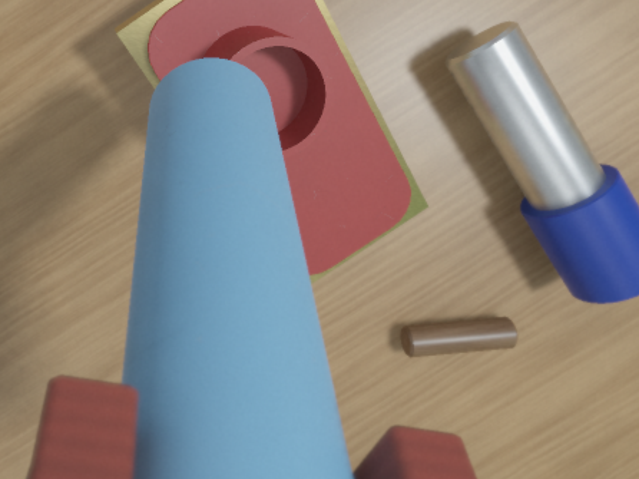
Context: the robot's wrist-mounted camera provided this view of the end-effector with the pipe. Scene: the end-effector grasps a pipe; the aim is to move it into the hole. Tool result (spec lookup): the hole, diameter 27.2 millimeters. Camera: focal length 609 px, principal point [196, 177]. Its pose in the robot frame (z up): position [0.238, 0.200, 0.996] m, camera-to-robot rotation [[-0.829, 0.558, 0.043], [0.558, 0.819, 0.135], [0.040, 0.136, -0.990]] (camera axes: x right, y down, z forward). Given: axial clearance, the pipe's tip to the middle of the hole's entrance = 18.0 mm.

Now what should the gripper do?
Swing the pipe's back end 9.9 deg right and 15.7 deg up in the image, pivoting on its tip. Move the pipe 20.2 mm right and 2.4 mm down in the image. Then push it straight in.
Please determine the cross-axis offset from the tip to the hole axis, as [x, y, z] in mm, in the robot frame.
[-15.7, 12.3, -3.5]
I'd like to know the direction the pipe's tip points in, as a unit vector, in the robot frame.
[-0.29, -0.39, -0.88]
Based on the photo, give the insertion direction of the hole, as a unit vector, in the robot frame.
[0.00, -0.27, -0.96]
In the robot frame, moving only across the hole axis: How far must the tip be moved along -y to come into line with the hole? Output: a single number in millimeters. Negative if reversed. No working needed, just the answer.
-12.3
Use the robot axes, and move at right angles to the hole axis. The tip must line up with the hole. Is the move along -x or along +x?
-x
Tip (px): [210, 114]
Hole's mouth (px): [274, 100]
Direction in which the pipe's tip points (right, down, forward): [-0.01, -0.60, 0.80]
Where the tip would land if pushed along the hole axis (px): [194, 95]
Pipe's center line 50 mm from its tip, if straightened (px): [285, 206]
